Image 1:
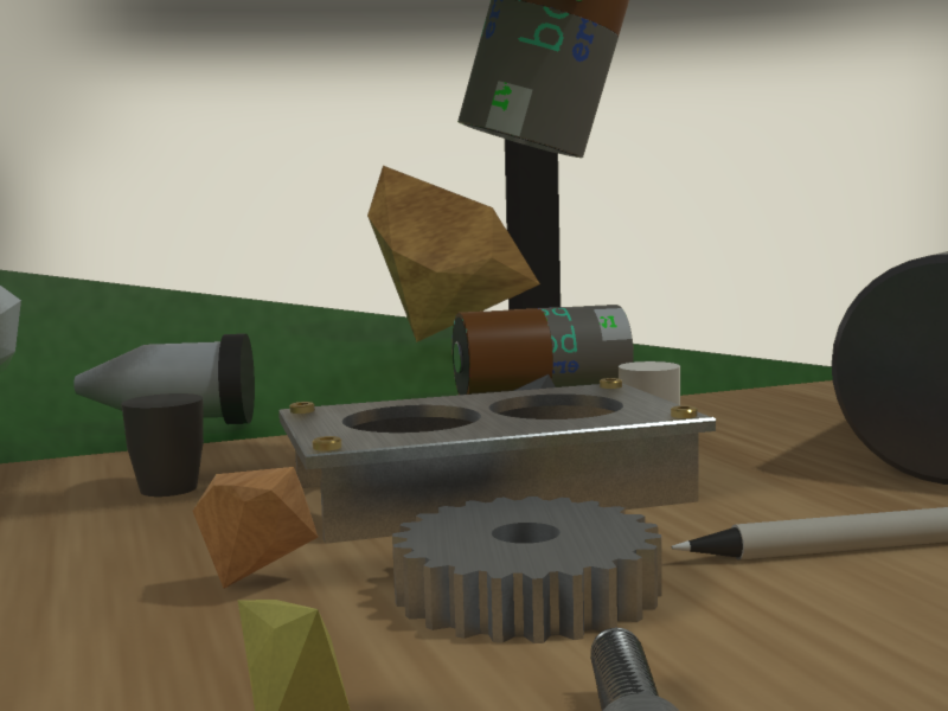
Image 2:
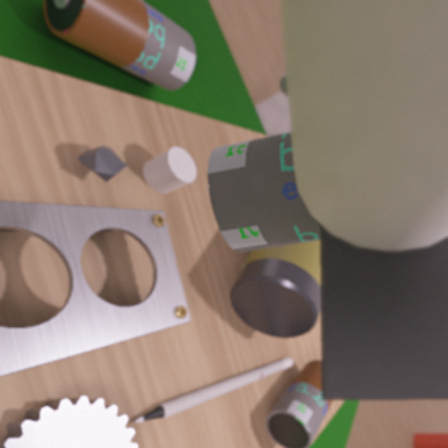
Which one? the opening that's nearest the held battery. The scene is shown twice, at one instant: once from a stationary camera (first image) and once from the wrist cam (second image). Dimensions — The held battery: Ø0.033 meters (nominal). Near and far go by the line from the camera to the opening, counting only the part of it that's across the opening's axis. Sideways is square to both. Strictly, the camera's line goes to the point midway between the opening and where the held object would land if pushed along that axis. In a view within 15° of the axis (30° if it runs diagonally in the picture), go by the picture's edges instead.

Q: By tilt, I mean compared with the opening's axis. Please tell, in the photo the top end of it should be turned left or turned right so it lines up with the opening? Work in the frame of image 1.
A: left
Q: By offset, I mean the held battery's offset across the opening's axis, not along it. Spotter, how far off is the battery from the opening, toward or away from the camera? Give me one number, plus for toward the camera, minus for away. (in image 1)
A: -5.0 mm
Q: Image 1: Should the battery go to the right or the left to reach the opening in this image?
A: The right
